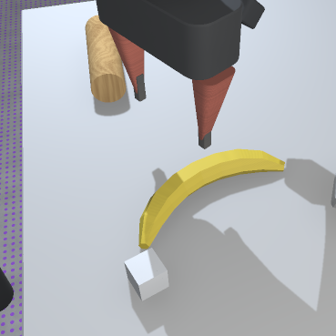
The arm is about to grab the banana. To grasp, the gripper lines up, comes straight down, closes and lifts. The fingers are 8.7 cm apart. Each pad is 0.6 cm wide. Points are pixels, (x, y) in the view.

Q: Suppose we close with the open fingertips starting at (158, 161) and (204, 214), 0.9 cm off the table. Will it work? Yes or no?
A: Yes
